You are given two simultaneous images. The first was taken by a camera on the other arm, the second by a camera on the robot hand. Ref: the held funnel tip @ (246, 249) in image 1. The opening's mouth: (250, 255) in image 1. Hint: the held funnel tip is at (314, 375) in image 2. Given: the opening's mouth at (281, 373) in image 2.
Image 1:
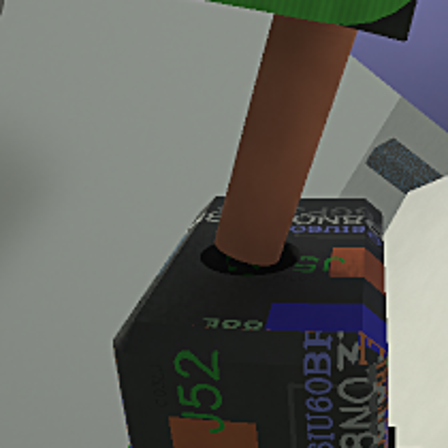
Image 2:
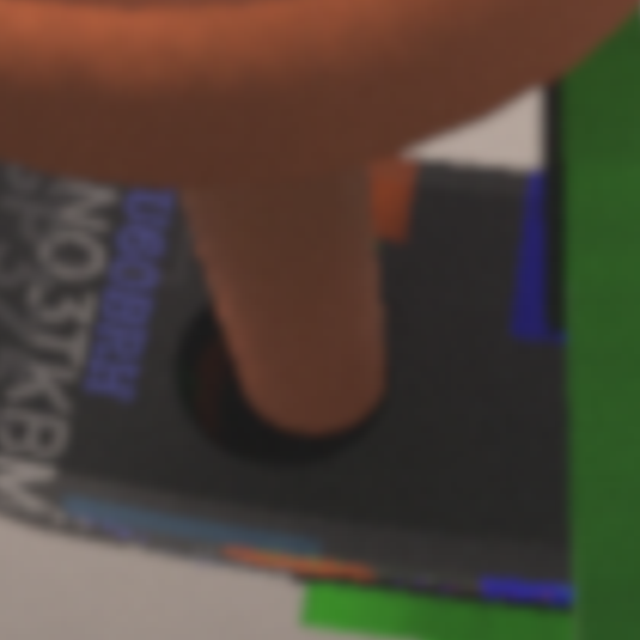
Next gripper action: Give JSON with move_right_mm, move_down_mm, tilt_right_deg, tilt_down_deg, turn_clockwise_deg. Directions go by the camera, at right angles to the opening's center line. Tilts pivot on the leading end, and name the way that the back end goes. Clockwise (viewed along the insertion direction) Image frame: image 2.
{"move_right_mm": -1.9, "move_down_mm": -0.2, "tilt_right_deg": 1, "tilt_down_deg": 18, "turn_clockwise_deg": 0}
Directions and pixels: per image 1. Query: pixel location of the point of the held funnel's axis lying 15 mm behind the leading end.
(284, 124)
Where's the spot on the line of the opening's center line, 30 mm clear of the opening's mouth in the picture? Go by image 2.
(217, 281)
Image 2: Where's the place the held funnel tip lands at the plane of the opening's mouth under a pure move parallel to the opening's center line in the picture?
(316, 379)
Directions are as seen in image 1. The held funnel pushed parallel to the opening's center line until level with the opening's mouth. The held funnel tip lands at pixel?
(247, 261)
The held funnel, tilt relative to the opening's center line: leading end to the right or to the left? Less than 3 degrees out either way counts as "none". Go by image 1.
left
